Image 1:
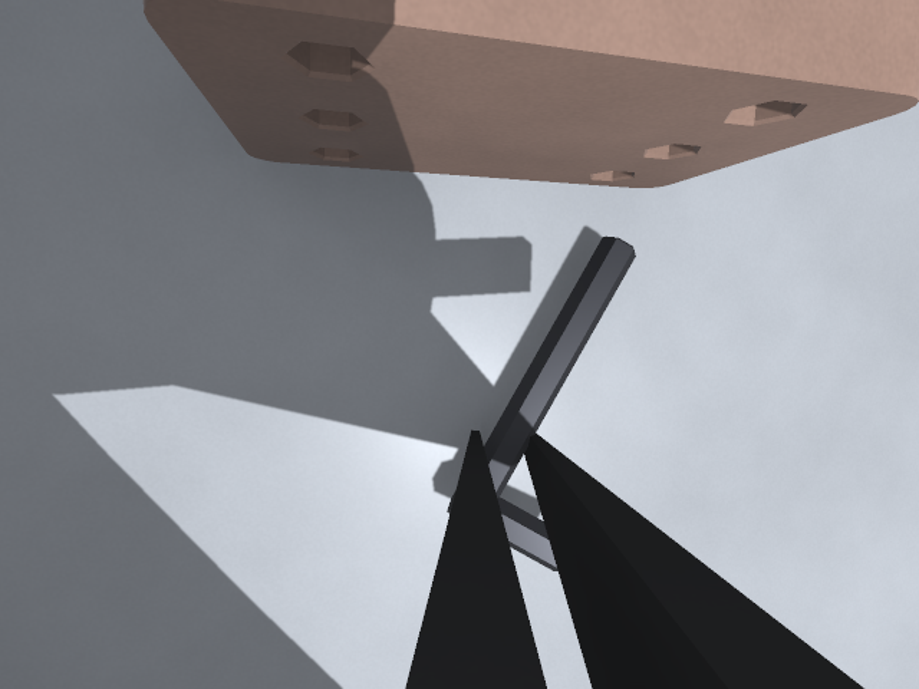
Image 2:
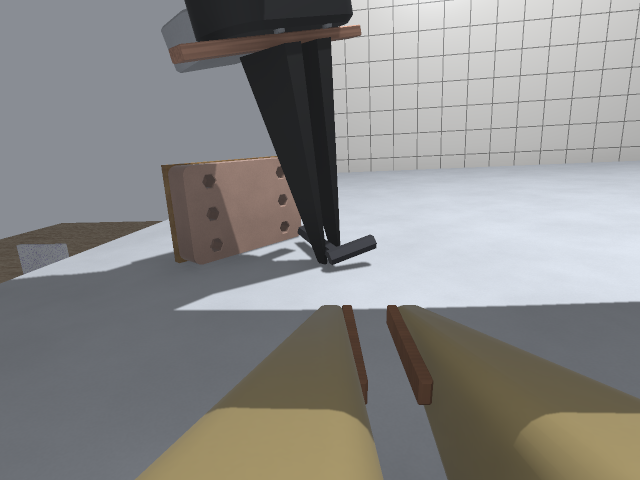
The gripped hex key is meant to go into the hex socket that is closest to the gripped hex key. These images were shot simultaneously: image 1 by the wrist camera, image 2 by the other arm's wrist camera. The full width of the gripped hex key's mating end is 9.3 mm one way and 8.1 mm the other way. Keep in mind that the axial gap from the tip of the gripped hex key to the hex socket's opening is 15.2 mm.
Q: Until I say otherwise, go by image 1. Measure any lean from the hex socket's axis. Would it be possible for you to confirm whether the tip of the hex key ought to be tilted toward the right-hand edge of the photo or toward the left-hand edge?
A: It ought to be tilted toward the left-hand edge.

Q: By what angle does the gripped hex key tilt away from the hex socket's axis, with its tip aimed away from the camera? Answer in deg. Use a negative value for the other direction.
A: +15

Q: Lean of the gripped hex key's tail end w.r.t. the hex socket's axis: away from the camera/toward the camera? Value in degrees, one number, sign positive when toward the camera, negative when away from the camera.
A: +15

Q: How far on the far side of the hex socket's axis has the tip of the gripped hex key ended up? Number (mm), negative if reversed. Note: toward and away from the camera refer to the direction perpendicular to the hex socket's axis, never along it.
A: +3.8

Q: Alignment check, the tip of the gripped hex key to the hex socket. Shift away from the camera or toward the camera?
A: toward

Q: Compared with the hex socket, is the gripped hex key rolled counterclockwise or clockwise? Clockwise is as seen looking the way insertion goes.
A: counterclockwise

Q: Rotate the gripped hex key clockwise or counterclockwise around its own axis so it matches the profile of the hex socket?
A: clockwise
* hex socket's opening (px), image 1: (612, 176)
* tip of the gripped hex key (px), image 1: (620, 244)
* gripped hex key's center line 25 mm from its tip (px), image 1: (569, 335)
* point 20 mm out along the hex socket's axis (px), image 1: (607, 263)
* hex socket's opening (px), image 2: (284, 227)
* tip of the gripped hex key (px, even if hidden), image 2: (302, 230)
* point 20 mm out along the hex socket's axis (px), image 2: (303, 230)
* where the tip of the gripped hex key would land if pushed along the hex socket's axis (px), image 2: (289, 228)
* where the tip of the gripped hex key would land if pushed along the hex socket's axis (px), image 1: (624, 179)
